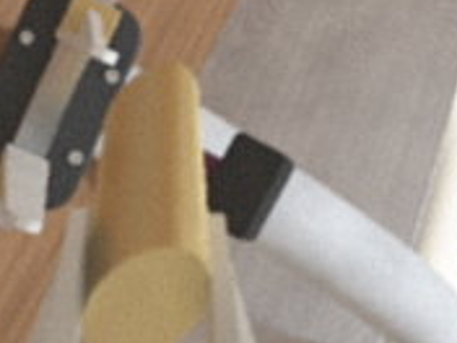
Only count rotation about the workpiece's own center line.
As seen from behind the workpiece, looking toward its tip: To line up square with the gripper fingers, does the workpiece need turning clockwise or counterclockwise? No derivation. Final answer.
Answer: counterclockwise

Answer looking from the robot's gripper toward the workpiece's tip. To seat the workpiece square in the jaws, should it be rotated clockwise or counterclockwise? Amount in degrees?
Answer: 26° counterclockwise
